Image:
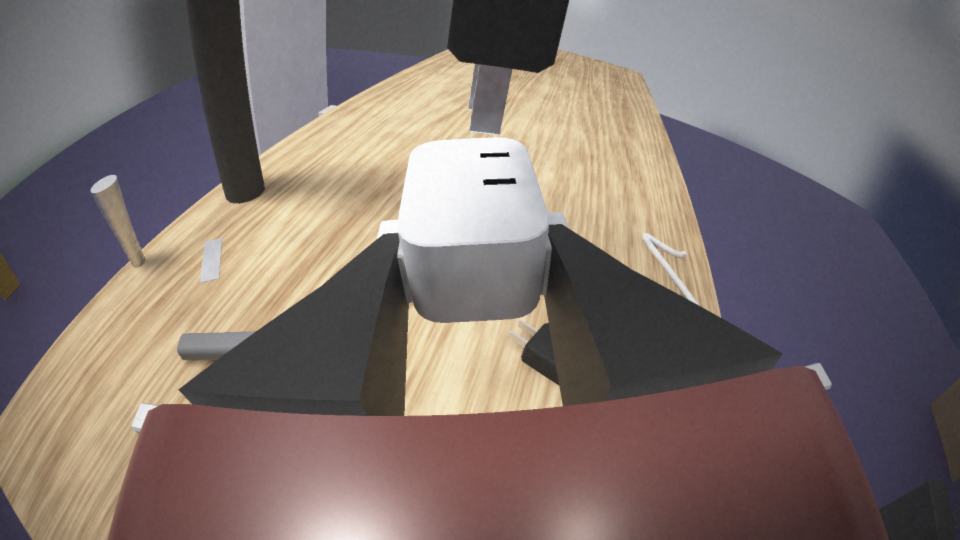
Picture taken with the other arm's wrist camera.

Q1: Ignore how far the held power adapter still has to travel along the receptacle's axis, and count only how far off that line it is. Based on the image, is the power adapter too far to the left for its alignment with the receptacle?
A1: Yes
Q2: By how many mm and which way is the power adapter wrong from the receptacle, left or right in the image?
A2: 3.2 mm left
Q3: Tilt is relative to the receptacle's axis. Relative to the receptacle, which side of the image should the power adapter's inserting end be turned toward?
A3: Right
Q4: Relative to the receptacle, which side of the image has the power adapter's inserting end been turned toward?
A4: Left
